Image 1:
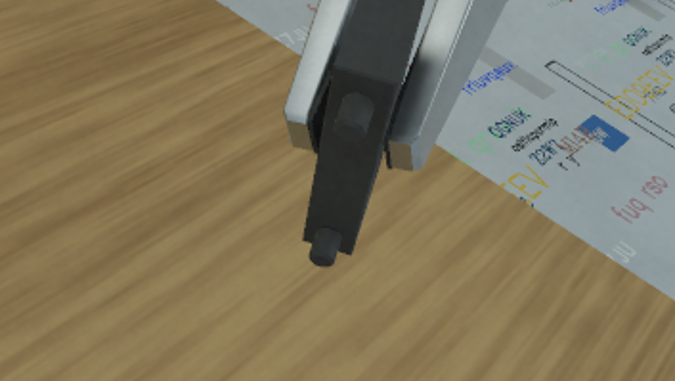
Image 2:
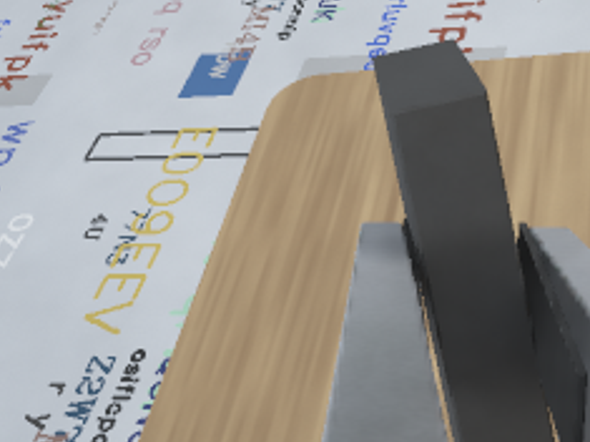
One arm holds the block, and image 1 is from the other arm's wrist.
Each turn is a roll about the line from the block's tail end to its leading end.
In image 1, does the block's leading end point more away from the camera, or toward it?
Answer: toward

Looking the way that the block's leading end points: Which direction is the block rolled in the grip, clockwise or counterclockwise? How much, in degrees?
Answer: counterclockwise, 13.9°

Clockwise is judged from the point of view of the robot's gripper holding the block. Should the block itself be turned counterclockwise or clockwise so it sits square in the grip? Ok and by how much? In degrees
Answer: clockwise, 13.9°

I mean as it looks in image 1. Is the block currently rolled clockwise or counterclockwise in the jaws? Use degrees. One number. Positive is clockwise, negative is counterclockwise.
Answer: 13.9
